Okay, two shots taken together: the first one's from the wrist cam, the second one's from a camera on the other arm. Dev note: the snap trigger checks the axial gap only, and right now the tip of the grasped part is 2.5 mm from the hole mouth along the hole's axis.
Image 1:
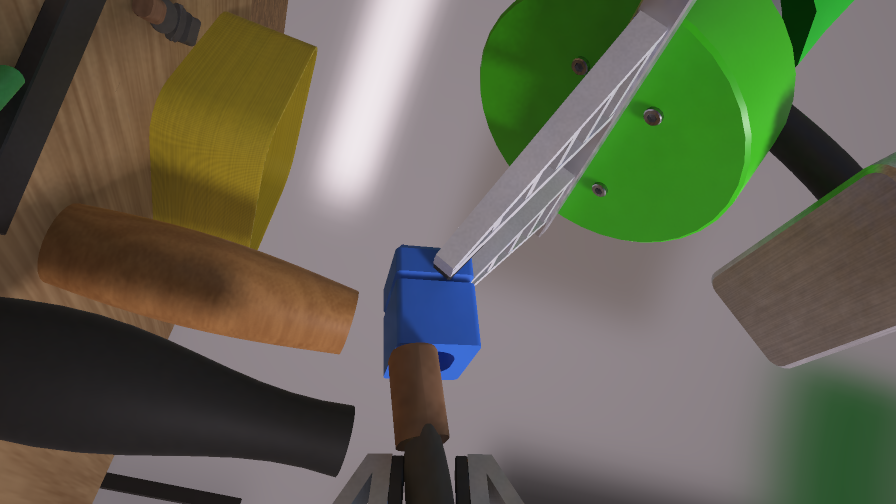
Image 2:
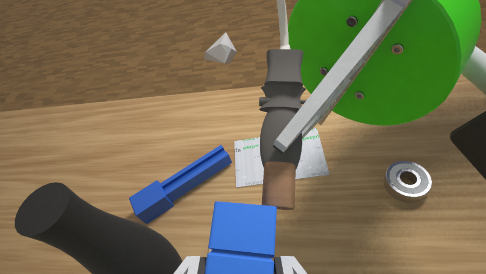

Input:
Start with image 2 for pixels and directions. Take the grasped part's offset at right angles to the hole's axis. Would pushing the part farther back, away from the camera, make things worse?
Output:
Yes

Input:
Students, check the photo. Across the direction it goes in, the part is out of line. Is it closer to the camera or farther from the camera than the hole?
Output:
Farther

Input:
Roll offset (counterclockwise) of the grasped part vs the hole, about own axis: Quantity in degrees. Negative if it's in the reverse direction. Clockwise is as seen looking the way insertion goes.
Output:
0

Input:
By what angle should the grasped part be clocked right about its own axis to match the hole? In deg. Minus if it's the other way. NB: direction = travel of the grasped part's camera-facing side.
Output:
0

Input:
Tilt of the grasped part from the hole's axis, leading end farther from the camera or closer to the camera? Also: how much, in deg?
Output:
farther, 5 deg

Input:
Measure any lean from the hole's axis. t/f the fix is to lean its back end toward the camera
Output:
false

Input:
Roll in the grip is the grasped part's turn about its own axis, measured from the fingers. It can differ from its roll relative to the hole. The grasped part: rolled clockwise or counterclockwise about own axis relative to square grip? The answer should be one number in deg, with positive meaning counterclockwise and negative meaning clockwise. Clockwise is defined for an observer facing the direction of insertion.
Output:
-12
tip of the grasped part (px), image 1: [412, 354]
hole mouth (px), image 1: [429, 363]
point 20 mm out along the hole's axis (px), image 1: [434, 463]
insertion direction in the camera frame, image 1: [-0.06, -0.83, 0.55]
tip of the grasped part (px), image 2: [277, 207]
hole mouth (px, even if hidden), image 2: [247, 209]
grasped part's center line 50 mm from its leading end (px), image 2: [283, 89]
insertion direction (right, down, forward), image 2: [-0.10, 0.89, -0.43]
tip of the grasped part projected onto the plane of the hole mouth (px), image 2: [277, 214]
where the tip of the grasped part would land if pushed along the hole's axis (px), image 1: [411, 341]

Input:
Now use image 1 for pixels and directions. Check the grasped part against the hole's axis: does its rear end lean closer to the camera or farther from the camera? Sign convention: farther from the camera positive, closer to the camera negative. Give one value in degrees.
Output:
1

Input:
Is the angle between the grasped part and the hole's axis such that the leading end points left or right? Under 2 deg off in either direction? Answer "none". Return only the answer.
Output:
left

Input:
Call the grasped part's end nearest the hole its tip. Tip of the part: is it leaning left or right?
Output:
Left.
